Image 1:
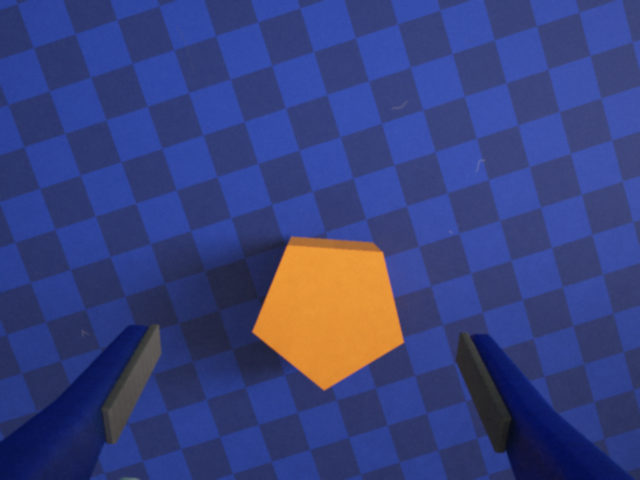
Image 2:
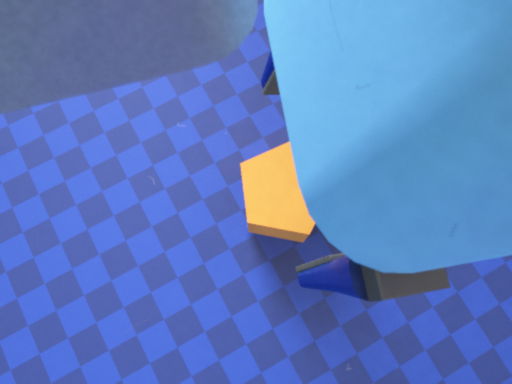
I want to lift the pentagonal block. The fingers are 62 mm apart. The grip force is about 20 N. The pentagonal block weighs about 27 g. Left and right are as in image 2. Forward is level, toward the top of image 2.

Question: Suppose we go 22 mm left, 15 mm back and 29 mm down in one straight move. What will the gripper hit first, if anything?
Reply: Nothing
